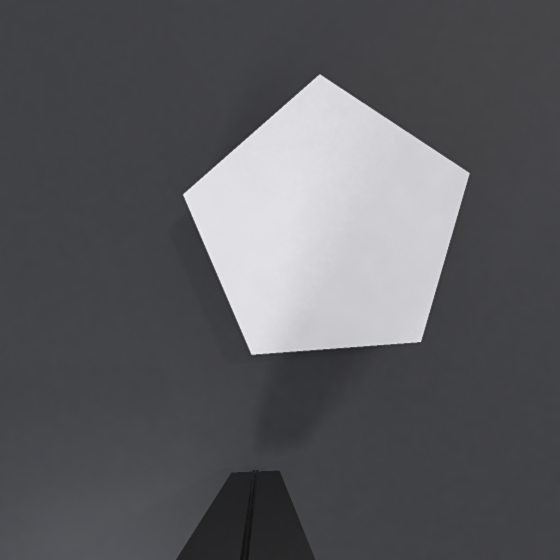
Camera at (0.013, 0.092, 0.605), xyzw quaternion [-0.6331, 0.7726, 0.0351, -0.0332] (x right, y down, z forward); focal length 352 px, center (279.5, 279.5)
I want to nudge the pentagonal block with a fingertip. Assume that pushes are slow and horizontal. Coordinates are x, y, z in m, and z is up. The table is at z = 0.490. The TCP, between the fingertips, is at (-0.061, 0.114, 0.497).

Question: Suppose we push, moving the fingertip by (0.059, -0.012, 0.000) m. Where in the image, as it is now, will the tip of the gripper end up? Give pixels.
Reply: (256, 303)

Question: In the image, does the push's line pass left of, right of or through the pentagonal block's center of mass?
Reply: Left of it

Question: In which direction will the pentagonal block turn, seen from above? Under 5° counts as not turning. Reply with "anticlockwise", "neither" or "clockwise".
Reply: clockwise
